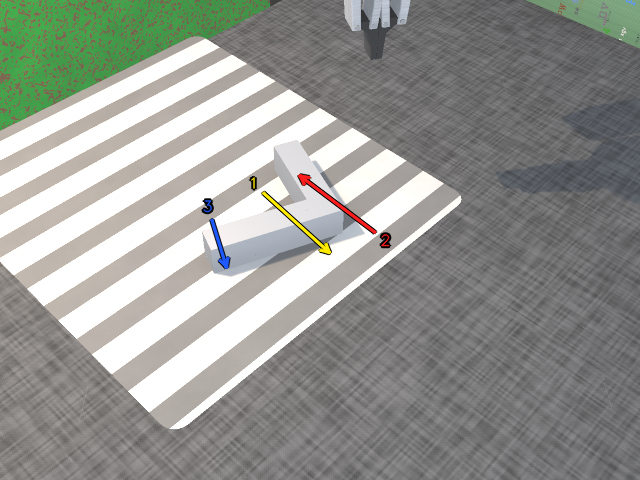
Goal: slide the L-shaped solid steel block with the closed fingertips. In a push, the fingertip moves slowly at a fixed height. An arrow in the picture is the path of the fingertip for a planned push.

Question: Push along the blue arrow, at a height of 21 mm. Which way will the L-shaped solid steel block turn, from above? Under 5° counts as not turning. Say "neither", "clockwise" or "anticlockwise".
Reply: anticlockwise
